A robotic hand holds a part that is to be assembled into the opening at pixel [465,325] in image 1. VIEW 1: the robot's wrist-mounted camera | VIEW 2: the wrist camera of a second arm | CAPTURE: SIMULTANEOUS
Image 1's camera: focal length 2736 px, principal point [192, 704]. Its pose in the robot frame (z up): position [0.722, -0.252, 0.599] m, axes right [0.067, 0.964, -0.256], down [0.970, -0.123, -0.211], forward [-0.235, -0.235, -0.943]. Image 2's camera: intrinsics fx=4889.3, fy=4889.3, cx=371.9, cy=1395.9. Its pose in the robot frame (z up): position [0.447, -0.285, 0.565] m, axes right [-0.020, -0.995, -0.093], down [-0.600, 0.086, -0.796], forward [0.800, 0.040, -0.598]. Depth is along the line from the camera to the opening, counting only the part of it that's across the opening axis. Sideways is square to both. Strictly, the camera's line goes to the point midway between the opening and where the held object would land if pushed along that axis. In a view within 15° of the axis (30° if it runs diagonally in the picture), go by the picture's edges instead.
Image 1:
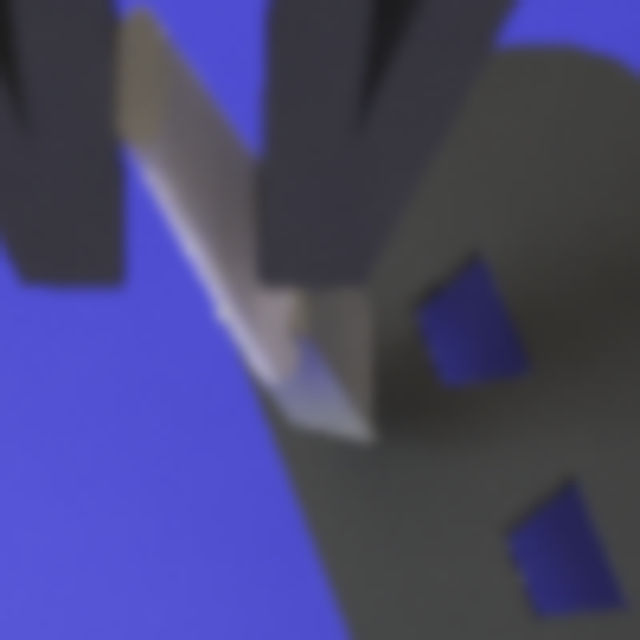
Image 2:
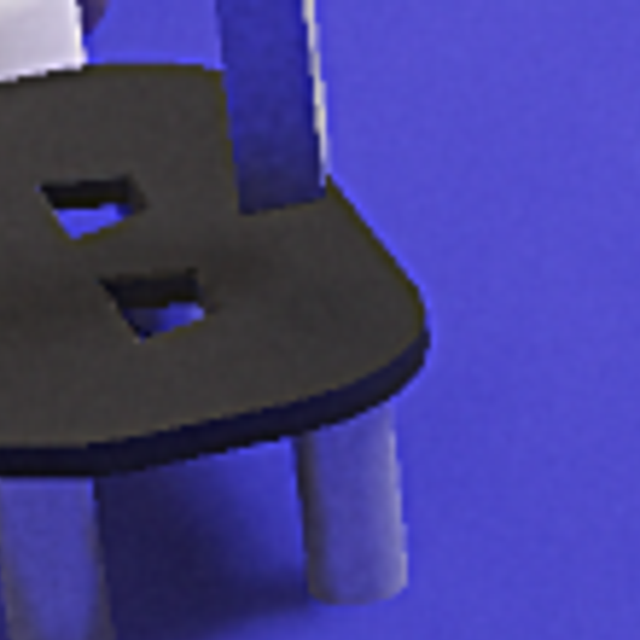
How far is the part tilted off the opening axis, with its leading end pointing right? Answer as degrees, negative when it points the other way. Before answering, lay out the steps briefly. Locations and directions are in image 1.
Leading end at [332, 377]
30 mm back along its center line: [179, 138]
If it were straight, that would be at [179, 138]
The difference has a component of 0.0 px right
At about 24.74 px/mm, that's 0.0 / 24.74 = 0.0 mm
Its upper end leans asin(0.0 / 30) = 0° that way
=> 0
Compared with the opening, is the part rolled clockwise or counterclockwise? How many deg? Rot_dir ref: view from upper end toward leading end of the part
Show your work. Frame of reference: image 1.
Across its leading end, its midline runs from [293, 381] to [372, 373]
Matched to the opening, that would run from [296, 393] to [369, 361]
So it's rolled about 19° clockwise
=> Clockwise, 19 degrees
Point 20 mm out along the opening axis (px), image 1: [393, 174]
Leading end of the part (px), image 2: [286, 184]
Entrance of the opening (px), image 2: [163, 298]
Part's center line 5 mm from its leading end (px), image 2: [275, 86]
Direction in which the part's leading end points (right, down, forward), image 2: [0.09, 0.80, 0.60]
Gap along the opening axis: 3.9 mm
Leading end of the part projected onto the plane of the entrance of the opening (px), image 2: [294, 259]
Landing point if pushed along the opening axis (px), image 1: [348, 401]
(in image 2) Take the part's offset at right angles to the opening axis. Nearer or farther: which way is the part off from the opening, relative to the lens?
Farther
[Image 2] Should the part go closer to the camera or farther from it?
Closer
